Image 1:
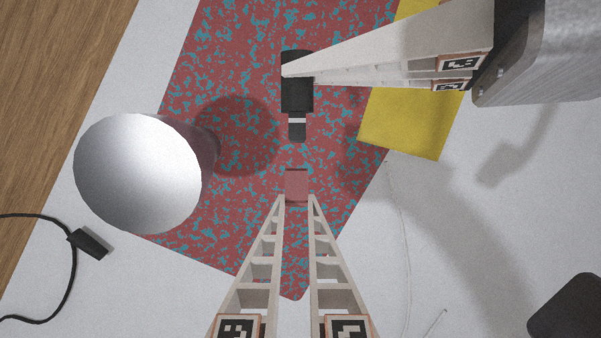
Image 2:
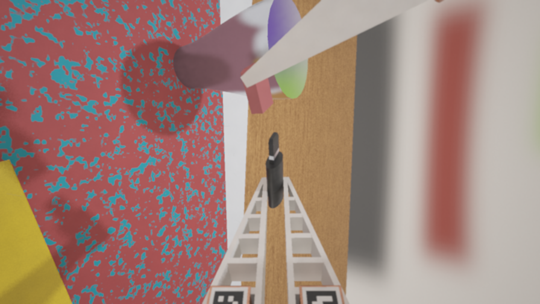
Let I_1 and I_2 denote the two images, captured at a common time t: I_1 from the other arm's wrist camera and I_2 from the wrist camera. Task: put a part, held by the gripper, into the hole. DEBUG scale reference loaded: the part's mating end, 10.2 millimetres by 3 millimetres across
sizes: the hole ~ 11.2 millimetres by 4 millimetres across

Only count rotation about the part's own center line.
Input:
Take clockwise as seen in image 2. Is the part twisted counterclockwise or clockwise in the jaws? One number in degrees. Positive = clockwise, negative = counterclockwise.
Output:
19

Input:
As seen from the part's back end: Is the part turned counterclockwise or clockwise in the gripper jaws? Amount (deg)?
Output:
Counterclockwise, 19°

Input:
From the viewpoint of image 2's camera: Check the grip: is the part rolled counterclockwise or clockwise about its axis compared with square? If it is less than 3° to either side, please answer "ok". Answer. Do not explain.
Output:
Clockwise

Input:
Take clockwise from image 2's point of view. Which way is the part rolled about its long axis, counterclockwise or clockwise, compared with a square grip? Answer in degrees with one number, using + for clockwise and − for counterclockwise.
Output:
19
